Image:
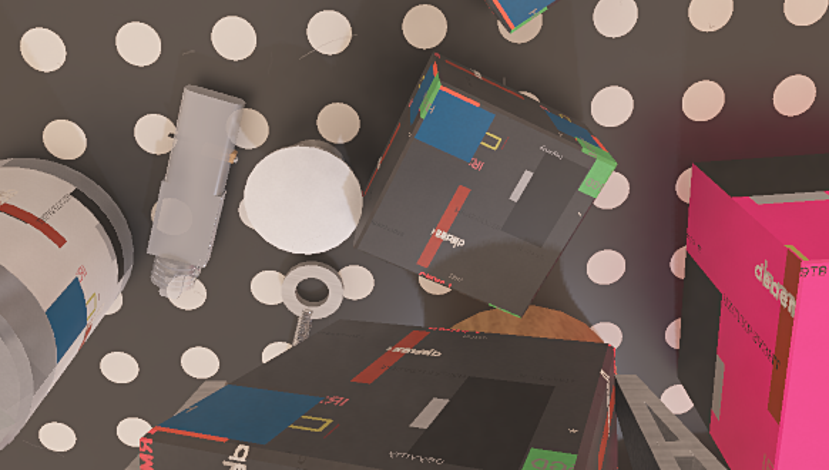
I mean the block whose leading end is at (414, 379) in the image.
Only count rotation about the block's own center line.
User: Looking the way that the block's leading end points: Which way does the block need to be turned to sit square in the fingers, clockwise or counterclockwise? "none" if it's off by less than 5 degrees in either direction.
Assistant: Clockwise

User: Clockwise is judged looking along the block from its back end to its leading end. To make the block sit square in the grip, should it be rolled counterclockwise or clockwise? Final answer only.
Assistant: Clockwise
